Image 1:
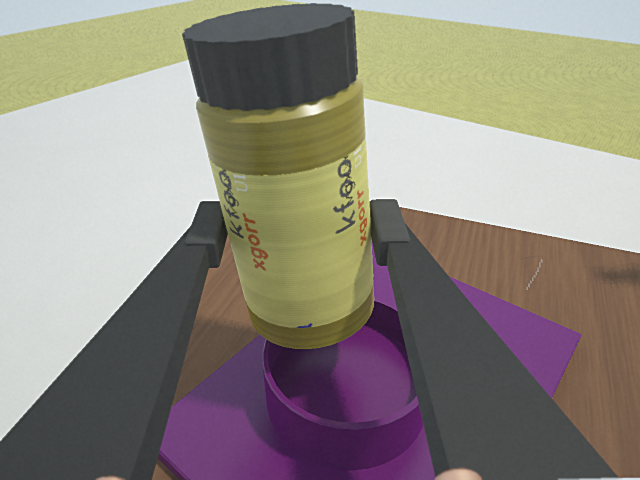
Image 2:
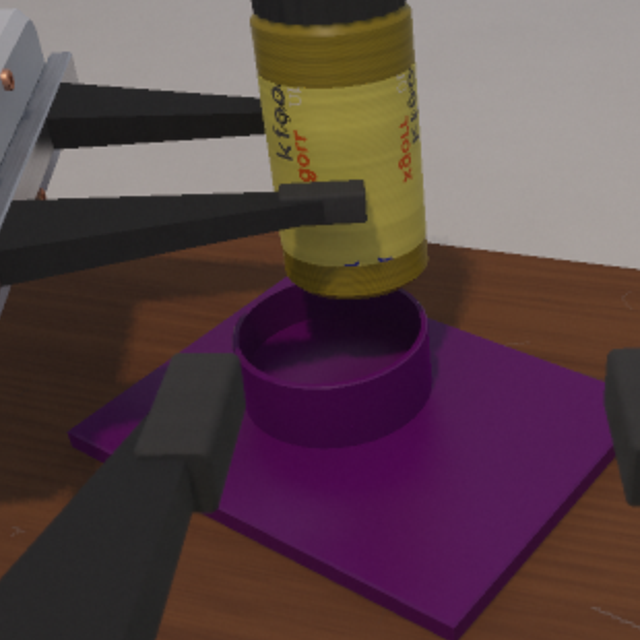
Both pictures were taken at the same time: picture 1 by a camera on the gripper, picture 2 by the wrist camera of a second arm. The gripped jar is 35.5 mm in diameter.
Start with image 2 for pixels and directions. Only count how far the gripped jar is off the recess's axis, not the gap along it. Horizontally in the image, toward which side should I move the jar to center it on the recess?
The left.
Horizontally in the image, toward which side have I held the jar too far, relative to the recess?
The right.
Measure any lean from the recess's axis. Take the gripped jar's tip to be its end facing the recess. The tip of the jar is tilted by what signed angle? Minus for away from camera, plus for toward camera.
+5.8°
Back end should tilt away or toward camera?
toward
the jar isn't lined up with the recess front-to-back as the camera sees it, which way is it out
back, away from the camera
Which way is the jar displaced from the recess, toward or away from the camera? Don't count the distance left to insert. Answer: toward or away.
away
